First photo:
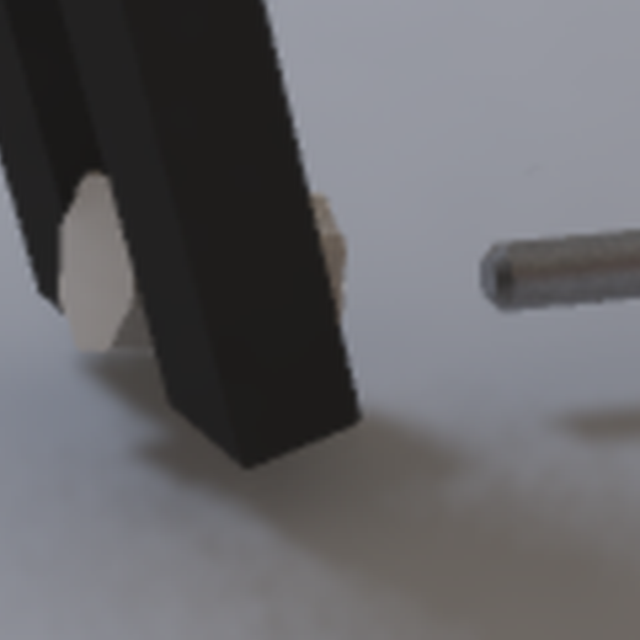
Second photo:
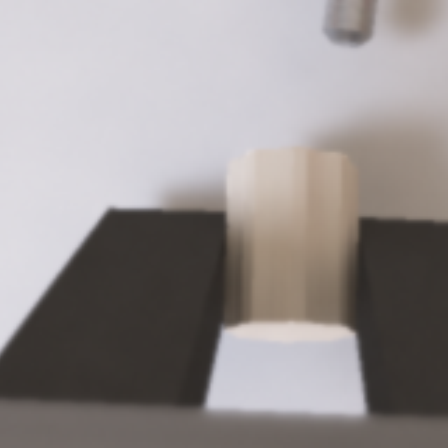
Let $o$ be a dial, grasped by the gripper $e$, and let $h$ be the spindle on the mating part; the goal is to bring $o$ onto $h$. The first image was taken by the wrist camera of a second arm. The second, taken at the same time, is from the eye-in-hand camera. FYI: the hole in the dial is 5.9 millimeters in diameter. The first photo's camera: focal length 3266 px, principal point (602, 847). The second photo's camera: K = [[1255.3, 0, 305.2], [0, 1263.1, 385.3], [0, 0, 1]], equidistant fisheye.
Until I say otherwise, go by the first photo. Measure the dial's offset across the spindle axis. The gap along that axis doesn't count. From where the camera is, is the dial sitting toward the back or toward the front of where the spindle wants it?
back
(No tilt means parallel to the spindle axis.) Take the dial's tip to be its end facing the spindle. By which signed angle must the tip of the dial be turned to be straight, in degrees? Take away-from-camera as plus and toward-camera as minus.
-9.8°
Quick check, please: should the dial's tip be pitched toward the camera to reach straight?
Yes
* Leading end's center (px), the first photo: (306, 278)
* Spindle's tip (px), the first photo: (487, 278)
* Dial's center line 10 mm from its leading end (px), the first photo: (194, 270)
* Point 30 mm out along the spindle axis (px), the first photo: (130, 314)
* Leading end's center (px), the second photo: (293, 165)
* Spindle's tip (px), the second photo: (346, 43)
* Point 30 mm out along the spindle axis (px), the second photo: (311, 315)
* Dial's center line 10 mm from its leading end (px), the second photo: (291, 254)
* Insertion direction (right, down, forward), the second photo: [0.13, -0.99, -0.09]
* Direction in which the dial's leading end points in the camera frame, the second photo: [0.01, -0.99, 0.11]
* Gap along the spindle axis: 14 mm
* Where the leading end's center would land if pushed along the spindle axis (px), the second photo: (309, 39)
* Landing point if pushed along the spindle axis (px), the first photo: (468, 262)
